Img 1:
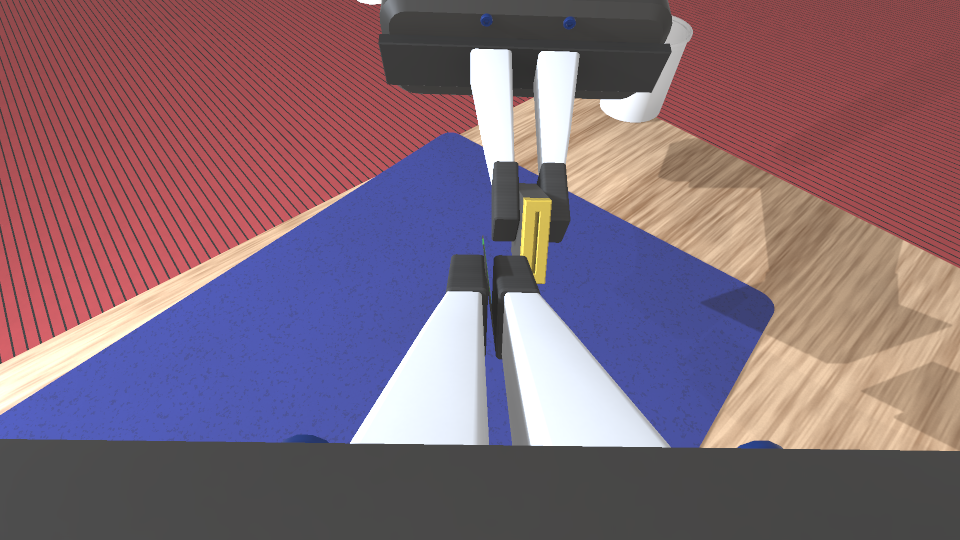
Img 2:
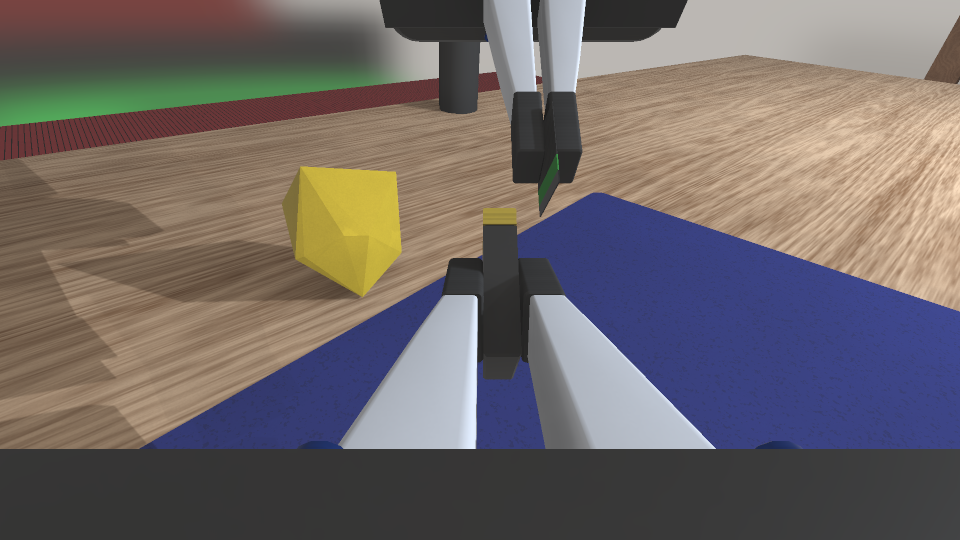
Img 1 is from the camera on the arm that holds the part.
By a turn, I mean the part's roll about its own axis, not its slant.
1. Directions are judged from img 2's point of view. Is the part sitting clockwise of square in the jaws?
yes
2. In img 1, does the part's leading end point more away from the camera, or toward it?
away
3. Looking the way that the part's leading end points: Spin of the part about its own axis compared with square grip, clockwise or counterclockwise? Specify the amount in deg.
9° counterclockwise
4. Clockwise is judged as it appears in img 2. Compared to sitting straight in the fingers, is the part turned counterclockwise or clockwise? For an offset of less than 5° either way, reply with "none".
clockwise
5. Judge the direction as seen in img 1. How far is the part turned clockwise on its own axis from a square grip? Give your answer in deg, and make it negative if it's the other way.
-9
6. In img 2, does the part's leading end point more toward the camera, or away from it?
toward
